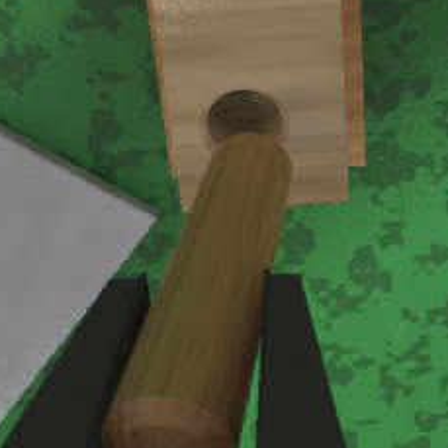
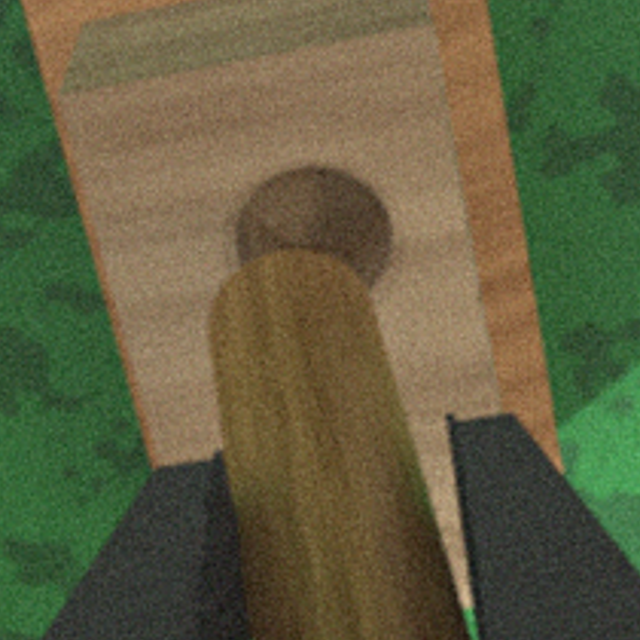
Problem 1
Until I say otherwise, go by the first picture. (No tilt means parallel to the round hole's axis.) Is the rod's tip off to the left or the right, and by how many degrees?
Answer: The right, 7°

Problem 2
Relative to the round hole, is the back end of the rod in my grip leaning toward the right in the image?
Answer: No

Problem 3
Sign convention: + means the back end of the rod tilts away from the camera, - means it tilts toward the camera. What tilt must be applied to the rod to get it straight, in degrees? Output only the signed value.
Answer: +2

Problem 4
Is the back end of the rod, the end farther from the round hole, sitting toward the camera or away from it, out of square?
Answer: Toward the camera

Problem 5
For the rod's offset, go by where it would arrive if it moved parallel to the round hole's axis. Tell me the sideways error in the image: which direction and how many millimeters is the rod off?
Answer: Right, 2 mm

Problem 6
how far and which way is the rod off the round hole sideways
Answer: 2 mm right
